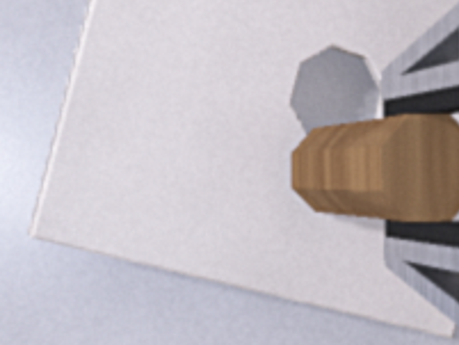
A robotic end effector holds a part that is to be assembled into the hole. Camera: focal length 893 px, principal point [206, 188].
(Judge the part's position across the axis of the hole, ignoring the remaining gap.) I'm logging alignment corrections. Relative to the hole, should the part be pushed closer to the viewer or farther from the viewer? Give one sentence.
It should be pushed farther from the viewer.
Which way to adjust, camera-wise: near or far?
Far.
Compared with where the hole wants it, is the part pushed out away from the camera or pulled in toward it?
Pulled in
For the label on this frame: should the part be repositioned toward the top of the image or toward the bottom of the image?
Top
